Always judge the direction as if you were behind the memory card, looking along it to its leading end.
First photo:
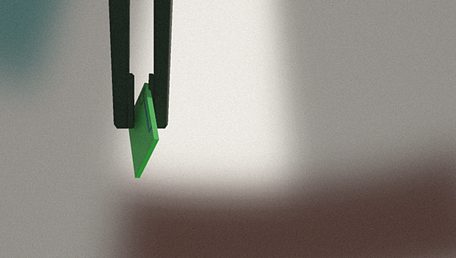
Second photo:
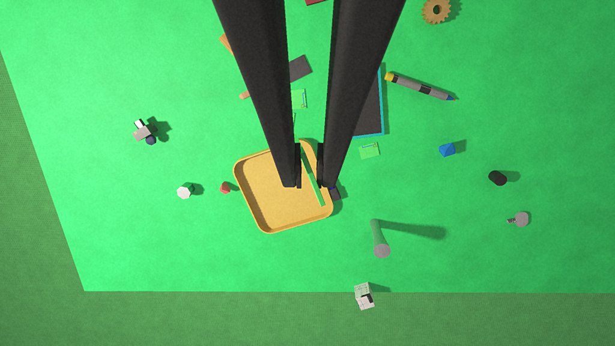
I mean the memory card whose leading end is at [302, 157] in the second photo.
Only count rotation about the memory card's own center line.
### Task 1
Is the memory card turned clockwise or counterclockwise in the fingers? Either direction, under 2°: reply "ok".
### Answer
Counterclockwise
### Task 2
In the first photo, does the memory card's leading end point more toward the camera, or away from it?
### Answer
Toward
